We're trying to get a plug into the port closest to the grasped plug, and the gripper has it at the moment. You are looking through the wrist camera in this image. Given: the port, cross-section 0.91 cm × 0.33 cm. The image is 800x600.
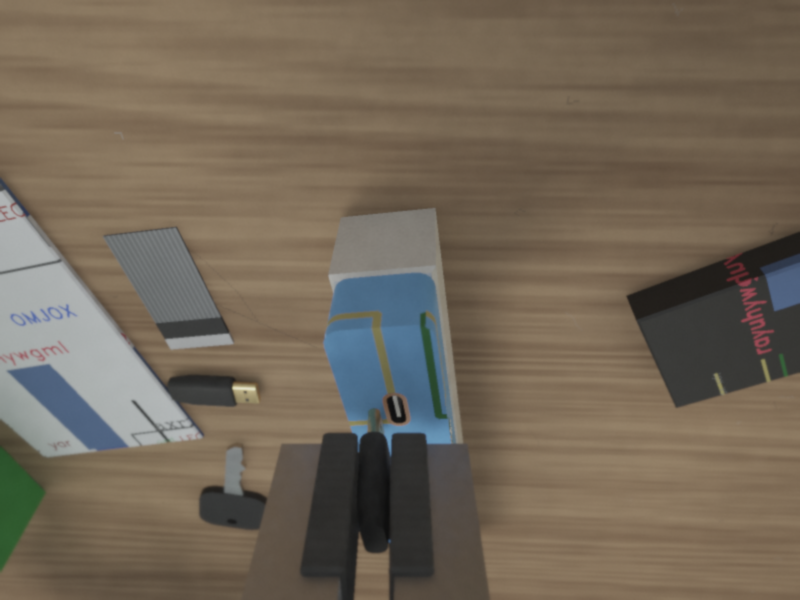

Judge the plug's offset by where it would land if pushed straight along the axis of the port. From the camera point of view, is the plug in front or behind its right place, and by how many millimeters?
Behind, 2.7 mm
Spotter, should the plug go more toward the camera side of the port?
Yes
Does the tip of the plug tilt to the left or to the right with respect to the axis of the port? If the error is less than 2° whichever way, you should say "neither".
Left
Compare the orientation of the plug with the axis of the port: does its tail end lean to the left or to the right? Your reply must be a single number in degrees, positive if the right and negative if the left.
3
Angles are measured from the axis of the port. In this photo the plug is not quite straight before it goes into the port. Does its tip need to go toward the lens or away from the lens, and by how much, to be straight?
Toward the lens, 5°
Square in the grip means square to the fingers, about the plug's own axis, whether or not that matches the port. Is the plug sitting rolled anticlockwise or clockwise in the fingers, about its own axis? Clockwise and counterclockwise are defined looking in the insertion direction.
Anticlockwise
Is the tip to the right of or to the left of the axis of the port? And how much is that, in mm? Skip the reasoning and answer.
Left, 4.0 mm
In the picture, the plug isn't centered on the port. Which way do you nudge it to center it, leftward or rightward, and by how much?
Rightward, 4.0 mm
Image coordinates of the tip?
(376, 421)
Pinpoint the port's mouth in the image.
(396, 409)
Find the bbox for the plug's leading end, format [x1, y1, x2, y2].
[368, 407, 384, 434]
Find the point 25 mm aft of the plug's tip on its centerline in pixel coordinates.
(374, 535)
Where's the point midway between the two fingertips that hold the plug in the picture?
(375, 470)
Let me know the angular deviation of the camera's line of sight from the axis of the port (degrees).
52°
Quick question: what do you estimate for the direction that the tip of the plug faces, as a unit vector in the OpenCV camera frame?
[-0.02, -0.59, 0.81]
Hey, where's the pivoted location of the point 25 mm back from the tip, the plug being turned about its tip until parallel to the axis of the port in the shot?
(365, 542)
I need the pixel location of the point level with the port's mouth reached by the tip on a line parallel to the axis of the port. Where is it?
(376, 416)
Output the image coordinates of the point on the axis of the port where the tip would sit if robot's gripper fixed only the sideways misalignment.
(396, 414)
